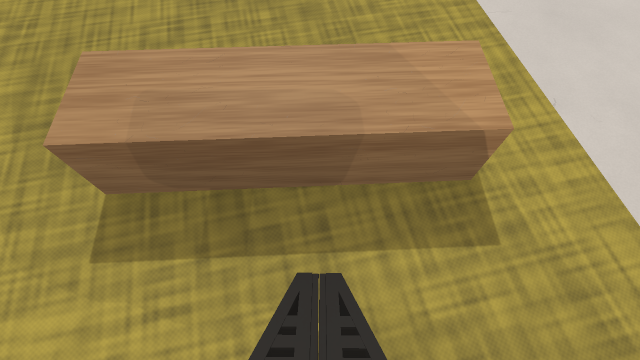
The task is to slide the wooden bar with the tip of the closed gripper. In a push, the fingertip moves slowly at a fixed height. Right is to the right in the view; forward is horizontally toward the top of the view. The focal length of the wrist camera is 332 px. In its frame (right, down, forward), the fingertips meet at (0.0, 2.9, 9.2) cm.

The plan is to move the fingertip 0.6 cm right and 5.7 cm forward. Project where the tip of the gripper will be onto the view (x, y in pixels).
(335, 120)

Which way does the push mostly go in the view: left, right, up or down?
up

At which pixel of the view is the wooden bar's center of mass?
(287, 119)

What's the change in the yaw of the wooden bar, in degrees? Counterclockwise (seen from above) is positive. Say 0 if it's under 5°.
17
